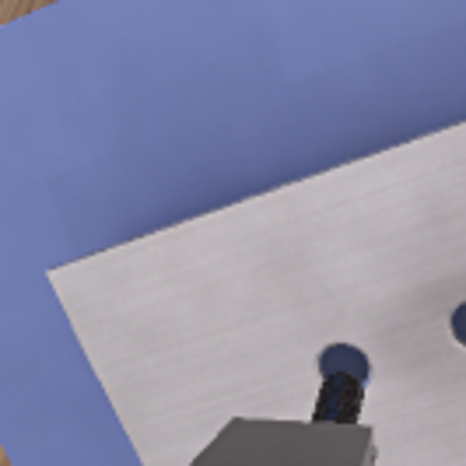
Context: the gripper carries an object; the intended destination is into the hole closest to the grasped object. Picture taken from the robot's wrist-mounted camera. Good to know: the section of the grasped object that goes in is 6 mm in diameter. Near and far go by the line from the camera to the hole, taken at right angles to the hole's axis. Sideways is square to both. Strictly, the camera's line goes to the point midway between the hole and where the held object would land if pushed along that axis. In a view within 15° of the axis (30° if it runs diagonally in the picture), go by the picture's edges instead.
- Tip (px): (342, 389)
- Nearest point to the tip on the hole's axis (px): (326, 410)
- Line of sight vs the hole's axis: 28°

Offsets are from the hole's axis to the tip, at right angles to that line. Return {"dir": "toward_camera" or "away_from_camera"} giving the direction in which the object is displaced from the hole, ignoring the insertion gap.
{"dir": "toward_camera"}

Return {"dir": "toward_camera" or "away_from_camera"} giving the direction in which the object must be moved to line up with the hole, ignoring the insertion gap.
{"dir": "away_from_camera"}
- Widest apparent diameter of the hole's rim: 52 px
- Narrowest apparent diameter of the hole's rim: 45 px
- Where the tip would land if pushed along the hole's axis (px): (358, 349)

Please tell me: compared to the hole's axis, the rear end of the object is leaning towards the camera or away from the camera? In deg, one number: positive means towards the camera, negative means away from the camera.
-2

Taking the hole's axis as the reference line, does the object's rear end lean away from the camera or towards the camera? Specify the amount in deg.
2° away
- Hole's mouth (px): (342, 369)

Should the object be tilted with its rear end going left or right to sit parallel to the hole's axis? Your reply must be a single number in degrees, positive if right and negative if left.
-3
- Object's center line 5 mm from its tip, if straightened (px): (336, 407)
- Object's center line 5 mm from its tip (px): (337, 409)
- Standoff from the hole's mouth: 12.8 mm
